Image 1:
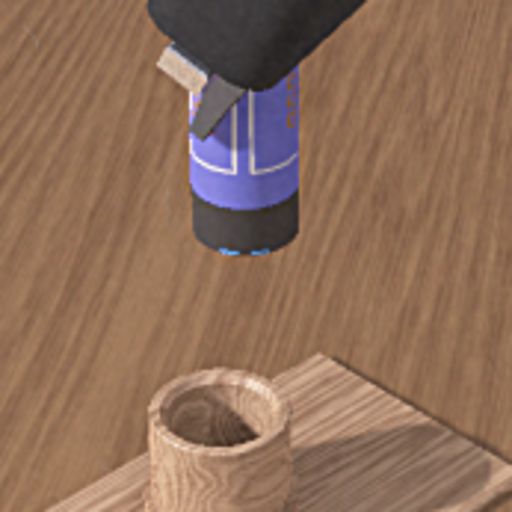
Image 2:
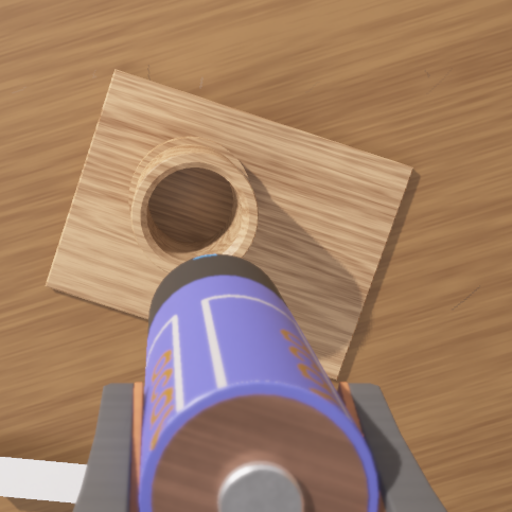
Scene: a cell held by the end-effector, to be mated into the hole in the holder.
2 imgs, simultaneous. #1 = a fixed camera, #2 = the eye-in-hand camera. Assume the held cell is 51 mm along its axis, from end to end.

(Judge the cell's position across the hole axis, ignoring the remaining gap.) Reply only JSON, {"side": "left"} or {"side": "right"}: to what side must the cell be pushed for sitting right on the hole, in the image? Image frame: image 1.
{"side": "left"}
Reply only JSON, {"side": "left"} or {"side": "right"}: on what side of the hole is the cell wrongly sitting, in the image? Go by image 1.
{"side": "right"}
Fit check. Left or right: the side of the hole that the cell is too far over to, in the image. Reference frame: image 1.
Right
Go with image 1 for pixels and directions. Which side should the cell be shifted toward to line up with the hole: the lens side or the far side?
the far side
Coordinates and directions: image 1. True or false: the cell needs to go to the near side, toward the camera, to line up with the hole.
False
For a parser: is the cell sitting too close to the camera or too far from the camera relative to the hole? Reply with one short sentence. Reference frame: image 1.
It is too close to the camera.
